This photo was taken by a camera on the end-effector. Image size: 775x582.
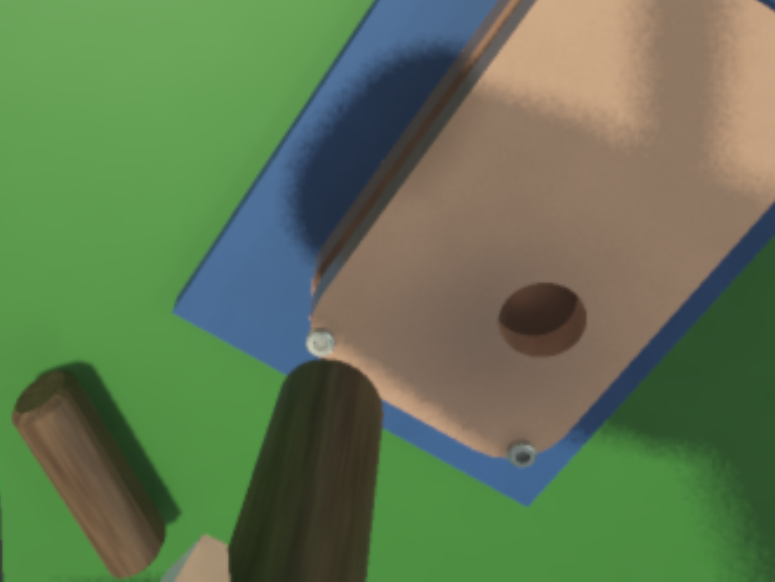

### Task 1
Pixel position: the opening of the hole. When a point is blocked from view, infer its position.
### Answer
(542, 320)
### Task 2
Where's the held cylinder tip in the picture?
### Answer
(331, 401)
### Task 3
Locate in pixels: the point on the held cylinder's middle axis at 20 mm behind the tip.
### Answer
(313, 487)
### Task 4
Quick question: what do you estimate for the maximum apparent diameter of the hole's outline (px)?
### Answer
89
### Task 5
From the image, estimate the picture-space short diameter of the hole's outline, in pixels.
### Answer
74
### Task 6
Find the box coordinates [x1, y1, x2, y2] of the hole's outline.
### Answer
[498, 282, 586, 357]
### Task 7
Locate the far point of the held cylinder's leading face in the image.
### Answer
(339, 438)
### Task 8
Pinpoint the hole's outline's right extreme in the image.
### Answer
(586, 313)
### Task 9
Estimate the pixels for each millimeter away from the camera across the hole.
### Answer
4.1
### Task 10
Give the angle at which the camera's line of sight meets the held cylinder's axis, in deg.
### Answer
34
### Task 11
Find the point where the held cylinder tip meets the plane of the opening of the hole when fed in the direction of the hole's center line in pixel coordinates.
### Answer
(332, 276)
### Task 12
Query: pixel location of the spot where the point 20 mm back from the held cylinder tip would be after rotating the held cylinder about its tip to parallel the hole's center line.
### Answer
(331, 506)
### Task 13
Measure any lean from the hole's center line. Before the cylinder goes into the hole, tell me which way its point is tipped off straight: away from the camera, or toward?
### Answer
Away
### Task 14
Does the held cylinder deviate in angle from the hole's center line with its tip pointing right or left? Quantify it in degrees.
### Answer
5° right
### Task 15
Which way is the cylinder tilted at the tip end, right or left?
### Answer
Right
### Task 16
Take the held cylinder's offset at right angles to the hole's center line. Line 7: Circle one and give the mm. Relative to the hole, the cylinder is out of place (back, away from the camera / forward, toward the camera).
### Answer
Forward, toward the camera, 18.5 mm
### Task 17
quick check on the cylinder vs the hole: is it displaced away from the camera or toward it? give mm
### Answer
toward the camera, 18.5 mm
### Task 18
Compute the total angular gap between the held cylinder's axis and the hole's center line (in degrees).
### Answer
11
